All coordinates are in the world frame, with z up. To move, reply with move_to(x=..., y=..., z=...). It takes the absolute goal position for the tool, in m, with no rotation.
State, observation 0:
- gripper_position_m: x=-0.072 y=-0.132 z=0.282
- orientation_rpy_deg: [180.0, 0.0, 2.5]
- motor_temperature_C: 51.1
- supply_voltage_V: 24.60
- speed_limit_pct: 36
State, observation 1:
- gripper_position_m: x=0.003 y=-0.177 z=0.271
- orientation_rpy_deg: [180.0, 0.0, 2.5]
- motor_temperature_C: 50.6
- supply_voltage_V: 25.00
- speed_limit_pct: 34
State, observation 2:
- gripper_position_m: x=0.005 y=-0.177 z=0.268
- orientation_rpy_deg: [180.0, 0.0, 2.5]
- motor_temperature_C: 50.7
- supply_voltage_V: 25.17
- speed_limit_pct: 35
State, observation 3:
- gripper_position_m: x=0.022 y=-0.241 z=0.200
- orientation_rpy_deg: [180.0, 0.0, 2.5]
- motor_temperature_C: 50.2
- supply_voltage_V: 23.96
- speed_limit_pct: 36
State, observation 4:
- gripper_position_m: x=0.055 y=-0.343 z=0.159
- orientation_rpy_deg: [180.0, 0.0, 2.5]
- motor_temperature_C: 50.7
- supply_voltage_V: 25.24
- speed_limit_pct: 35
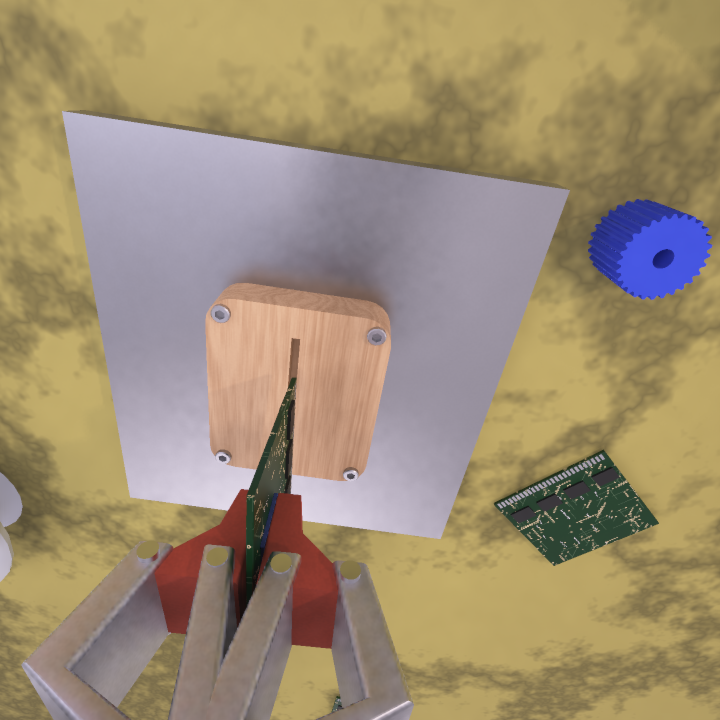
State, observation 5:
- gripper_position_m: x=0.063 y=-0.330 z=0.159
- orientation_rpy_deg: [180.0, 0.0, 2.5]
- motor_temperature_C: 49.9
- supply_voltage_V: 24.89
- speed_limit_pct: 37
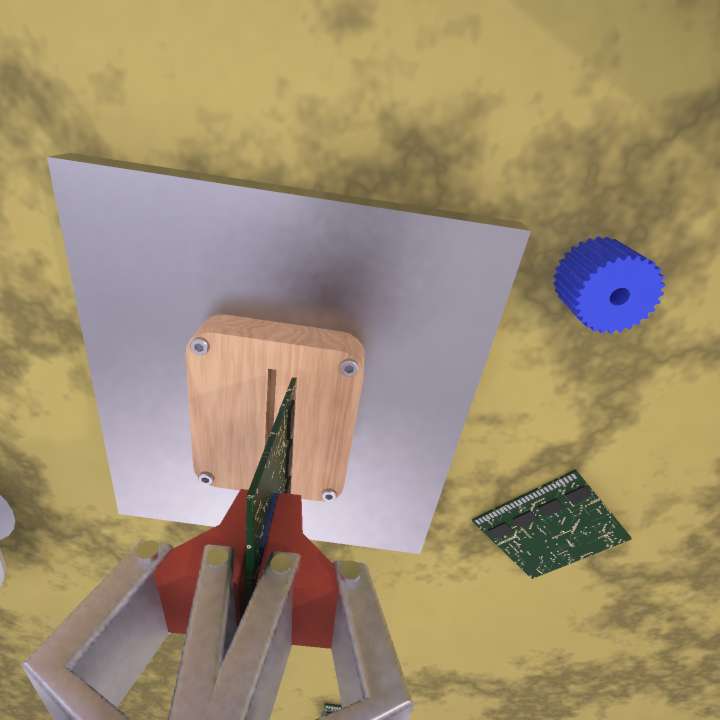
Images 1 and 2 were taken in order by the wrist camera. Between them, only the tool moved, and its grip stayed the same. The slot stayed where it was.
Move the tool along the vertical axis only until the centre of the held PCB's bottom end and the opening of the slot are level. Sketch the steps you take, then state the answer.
Now at x=0.063 y=-0.330 z=0.159
Move by x=0.000 y=0.000 z=-0.015
x: 0.063 + 0.000 = 0.063
y: -0.330 + 0.000 = -0.330
z: 0.159 - 0.015 = 0.144
Answer: move_to(x=0.063, y=-0.330, z=0.144)

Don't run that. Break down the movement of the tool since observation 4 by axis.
x=0.008 y=0.013 z=0.000

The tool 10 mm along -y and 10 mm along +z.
move_to(x=0.063, y=-0.340, z=0.169)
